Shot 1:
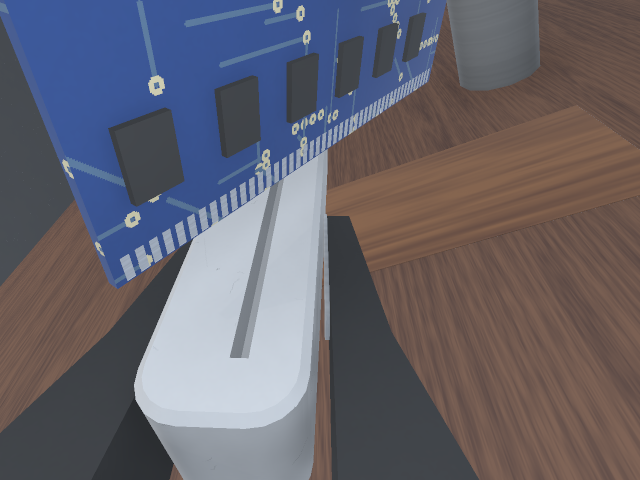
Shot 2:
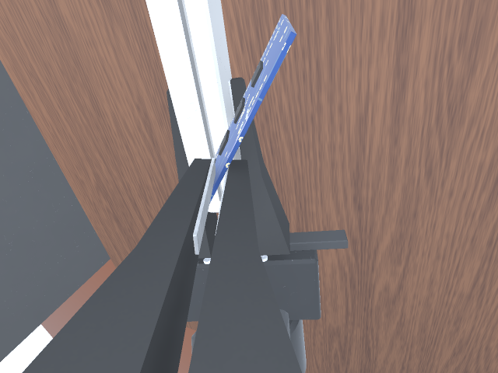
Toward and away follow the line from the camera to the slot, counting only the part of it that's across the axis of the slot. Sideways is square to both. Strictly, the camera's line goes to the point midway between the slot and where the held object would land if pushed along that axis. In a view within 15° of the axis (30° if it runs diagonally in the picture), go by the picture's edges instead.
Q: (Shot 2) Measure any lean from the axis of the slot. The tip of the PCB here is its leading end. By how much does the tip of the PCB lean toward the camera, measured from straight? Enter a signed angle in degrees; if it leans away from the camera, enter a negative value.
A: -2°

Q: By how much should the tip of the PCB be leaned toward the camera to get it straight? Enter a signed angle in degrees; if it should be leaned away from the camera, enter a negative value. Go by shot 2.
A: 2°

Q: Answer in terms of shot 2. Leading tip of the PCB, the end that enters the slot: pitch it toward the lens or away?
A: Toward the lens

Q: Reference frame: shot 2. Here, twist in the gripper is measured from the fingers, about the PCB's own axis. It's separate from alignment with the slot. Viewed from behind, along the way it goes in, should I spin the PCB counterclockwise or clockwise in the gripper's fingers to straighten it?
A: counterclockwise

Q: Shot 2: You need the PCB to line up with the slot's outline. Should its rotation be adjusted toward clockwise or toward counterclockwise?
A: It should be adjusted toward counterclockwise.

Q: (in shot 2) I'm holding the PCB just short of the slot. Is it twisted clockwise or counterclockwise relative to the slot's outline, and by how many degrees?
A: Clockwise, 32 degrees.

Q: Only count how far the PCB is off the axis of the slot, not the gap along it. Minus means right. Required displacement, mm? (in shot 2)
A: 12 mm

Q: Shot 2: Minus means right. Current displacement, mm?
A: -12 mm

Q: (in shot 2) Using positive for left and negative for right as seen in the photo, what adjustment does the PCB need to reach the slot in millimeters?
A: +12 mm

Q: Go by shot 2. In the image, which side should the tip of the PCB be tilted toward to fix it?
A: Right
